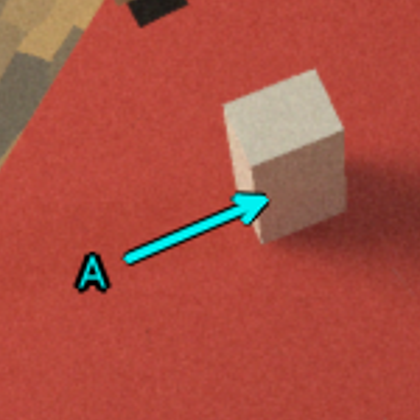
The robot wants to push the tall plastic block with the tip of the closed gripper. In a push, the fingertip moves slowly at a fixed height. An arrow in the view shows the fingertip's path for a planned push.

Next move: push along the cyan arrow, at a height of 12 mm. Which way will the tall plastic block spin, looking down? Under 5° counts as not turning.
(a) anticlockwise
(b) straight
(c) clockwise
b
